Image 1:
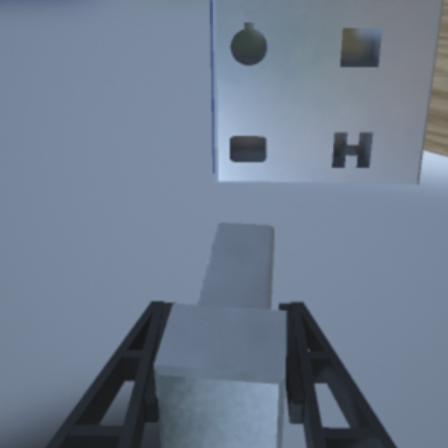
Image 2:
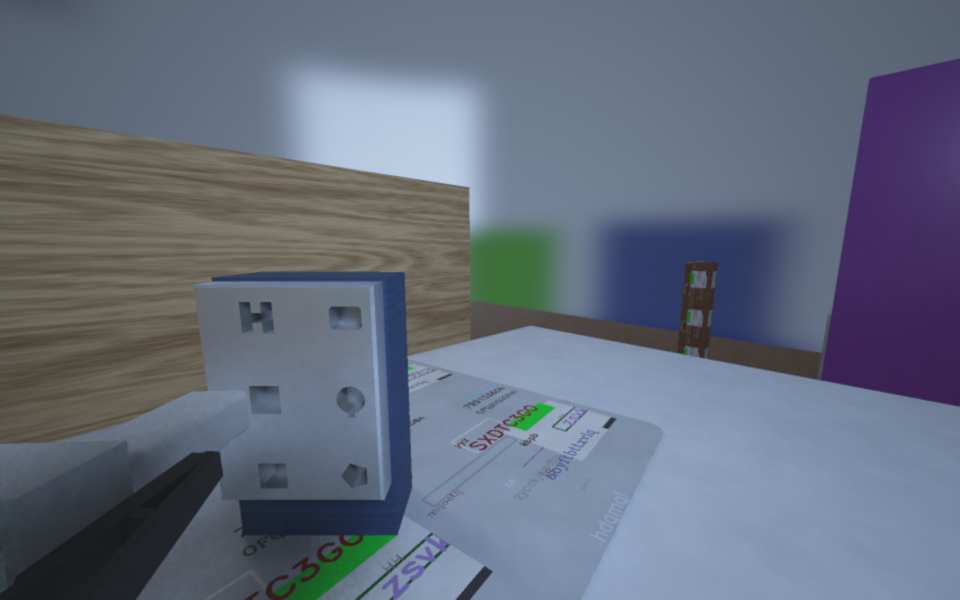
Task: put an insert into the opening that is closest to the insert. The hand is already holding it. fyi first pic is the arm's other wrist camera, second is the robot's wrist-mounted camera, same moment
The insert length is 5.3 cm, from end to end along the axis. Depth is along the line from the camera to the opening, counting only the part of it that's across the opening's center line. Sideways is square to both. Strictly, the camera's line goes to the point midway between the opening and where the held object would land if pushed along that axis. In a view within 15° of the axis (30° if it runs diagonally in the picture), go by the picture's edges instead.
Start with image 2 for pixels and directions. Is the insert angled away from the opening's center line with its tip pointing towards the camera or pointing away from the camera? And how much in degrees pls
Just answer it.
away, 5 deg
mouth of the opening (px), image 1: (247, 149)
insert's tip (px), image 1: (245, 241)
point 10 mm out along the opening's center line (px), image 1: (247, 157)
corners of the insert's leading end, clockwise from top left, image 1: (216, 221), (274, 224), (273, 260), (217, 257)
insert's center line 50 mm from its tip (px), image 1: (221, 407)
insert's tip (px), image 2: (219, 410)
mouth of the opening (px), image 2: (345, 318)
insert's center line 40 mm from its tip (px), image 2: (45, 516)
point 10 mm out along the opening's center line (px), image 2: (337, 322)
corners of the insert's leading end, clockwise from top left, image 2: (187, 391), (247, 389), (250, 429), (191, 431)
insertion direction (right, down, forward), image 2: [0.00, -0.17, 0.99]
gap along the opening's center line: 0.0873 m
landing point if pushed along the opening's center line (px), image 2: (346, 332)
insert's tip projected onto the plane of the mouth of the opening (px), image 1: (247, 133)

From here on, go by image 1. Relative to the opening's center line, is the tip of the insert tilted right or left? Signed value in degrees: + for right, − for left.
4

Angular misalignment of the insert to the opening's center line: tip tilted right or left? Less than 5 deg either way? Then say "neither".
neither
